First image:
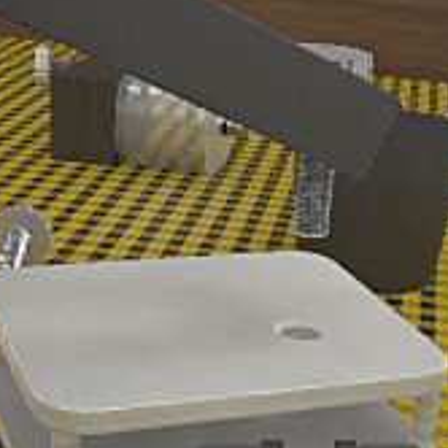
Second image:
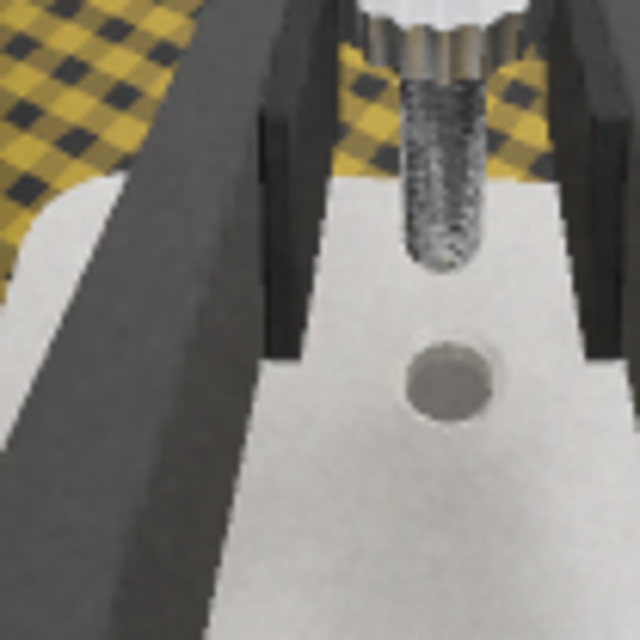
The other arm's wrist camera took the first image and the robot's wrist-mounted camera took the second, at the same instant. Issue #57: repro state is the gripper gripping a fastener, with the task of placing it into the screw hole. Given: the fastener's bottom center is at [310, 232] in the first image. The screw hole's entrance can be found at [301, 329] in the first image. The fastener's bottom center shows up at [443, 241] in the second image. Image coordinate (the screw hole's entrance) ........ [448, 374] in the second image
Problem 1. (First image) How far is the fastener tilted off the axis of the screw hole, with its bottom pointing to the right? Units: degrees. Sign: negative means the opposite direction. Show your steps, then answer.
Bottom at [310, 232]
30 mm back along its center line: [322, 94]
If it were straight, that would be at [322, 94]
The difference has a component of 0.2 px to the right
At about 4.84 px/mm, that's 0.2 / 4.84 = 0.0 mm
Its back end leans asin(0.0 / 30) = 0° that way
Answer: 0
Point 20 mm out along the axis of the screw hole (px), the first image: [309, 244]
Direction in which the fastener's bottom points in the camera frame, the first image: [-0.09, 0.92, 0.39]
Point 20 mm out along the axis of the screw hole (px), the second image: [449, 259]
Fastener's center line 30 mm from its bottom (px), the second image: [442, 23]
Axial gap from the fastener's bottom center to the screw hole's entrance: 22.5 mm
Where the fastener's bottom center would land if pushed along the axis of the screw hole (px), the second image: [443, 371]
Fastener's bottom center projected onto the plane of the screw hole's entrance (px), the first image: [301, 327]
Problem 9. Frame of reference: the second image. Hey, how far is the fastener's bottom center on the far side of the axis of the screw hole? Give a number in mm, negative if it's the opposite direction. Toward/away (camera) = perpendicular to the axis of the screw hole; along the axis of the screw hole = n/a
+0.3
